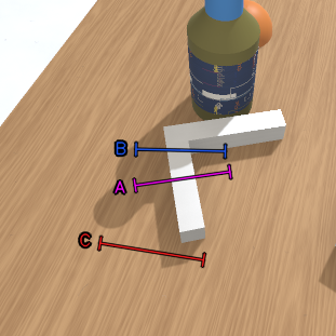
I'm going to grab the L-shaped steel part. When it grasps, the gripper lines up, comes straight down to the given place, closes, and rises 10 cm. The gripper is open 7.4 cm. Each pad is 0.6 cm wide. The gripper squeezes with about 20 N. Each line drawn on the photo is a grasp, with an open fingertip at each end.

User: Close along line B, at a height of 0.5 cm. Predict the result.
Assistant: It's held firmly, and lifts cleanly.
